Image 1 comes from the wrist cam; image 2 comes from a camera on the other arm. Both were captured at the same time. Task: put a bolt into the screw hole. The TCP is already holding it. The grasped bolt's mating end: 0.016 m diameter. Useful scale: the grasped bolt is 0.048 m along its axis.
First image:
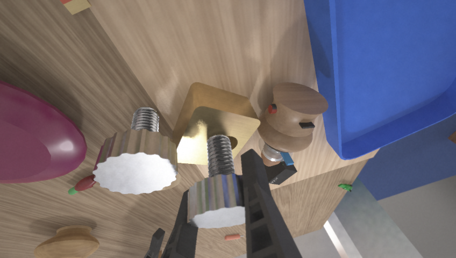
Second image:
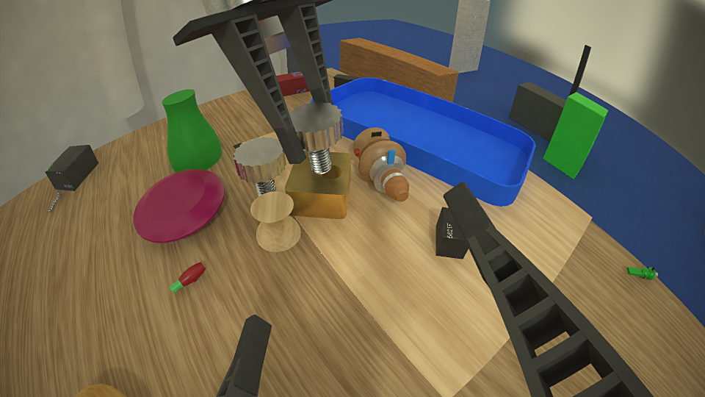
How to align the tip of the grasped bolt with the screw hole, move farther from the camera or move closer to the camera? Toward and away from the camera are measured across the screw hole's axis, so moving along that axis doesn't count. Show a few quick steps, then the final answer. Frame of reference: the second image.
The second image: tip at [321, 167], screw hole at [330, 171]
The first image: tip at [218, 141], screw hole at [225, 144]
Let g be the gap along the axis, d the offset away from the second image's camera, and s the offset to the right in the second image
s ≈ -6.9 mm
In the second image it looks 3.5 mm out along the axis: 0.79 g + 0.61 d + 0.01 s = 3.5
In the first image it looks -3.6 mm out along the axis: 0.79 g - 0.55 d + 0.28 s = -3.6
Solving: g = 1.0 mm, d = 4.5 mm
=> closer
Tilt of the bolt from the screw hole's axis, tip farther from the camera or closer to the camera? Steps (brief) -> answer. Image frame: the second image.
If it were straight, the bolt would be seen about 53° from end-on
It's seen about 47° from end-on
Its back end leans 53 - 47 = 6° closer to the camera, so its tip points farther from the camera
=> farther
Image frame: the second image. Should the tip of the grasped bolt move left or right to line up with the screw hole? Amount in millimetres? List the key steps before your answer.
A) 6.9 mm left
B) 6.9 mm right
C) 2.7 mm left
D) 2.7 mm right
Tip at [321, 167], screw hole at [330, 171]
Gap along the axis ≈ 1.1 mm
Pushed straight in, it lands at [321, 168]
Its miss has a component of 8.9 px left
Scale that way ≈ 1.29 px/mm
Offset = 8.9 / 1.29 = 6.9 mm
=> B
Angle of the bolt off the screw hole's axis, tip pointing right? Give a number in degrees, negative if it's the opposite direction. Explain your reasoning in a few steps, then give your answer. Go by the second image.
Tip at [321, 167]
30 mm back along its center line: [316, 137]
If it were straight, that would be at [319, 134]
The difference has a component of 3.1 px left
At about 1.4 px/mm, that's 3.1 / 1.4 = 2.2 mm
Its back end leans asin(2.2 / 30) = 4° that way, so its tip points right
=> 4
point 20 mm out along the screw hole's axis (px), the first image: [232, 168]
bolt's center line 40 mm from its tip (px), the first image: [225, 202]
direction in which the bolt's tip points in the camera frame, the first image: [-0.12, -0.76, 0.63]
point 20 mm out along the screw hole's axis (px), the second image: [329, 150]
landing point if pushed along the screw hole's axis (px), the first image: [217, 140]
